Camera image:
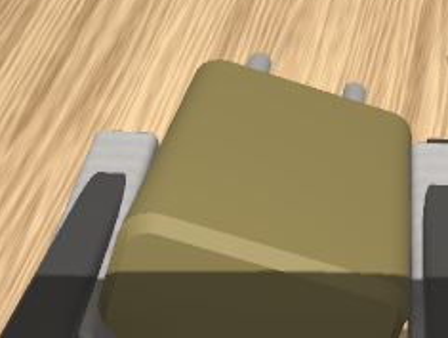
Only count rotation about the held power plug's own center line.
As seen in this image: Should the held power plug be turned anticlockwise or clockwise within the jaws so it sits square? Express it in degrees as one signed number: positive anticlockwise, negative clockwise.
+17
